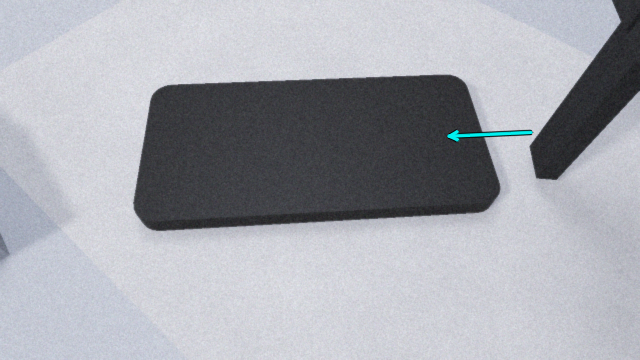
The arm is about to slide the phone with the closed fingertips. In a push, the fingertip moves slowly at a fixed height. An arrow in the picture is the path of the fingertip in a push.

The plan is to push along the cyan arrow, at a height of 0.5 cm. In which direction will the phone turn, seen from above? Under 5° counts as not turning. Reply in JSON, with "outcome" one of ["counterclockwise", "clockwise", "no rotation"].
{"outcome": "no rotation"}
